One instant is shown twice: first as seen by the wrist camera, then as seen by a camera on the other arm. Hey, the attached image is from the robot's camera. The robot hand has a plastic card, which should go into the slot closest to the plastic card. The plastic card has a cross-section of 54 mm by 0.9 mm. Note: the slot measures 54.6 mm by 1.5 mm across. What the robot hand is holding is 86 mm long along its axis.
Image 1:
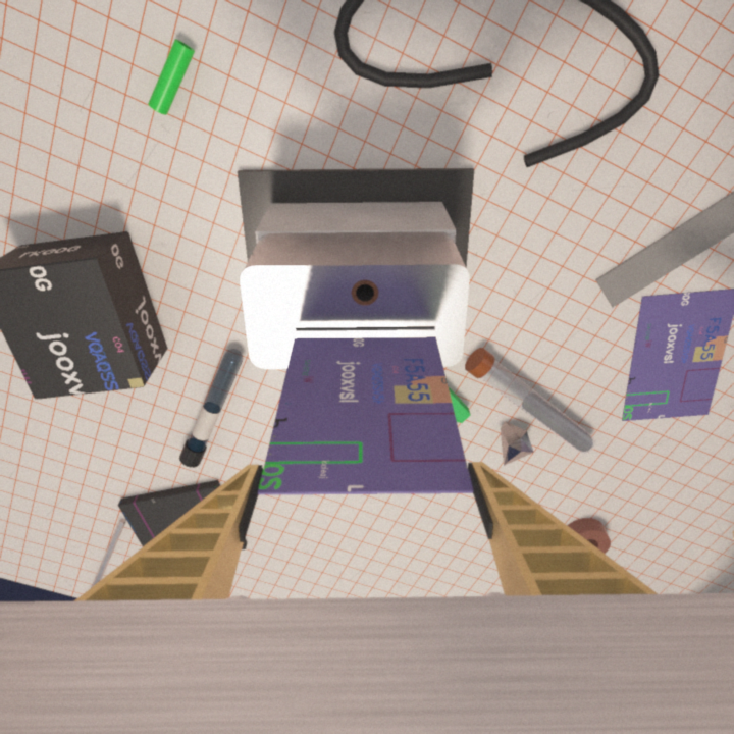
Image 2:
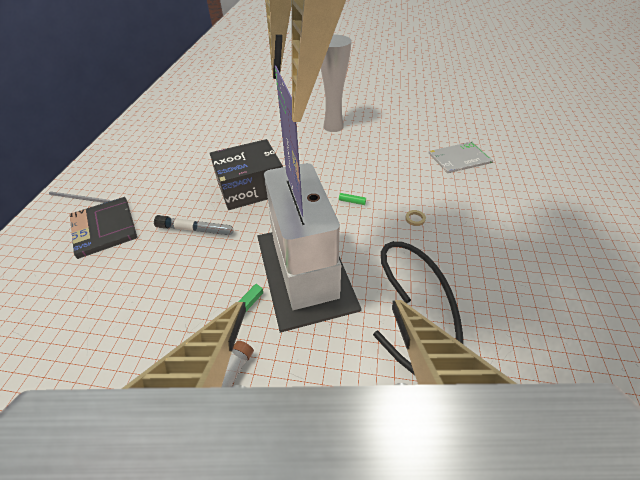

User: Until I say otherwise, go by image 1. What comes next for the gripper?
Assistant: It's lined up and straight, so guide it straight in.
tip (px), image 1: (365, 337)
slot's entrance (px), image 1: (365, 328)
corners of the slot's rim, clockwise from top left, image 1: (297, 327), (432, 326), (432, 329), (298, 331)
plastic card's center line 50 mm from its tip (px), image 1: (365, 412)
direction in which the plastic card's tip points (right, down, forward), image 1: [0.00, -0.50, 0.87]
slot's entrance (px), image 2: (294, 201)
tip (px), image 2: (294, 193)
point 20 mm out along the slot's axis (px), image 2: (293, 181)
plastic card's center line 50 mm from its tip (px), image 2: (288, 136)
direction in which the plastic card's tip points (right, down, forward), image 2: [0.02, 0.68, 0.73]
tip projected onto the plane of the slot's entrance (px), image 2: (294, 201)
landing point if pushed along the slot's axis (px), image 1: (365, 328)
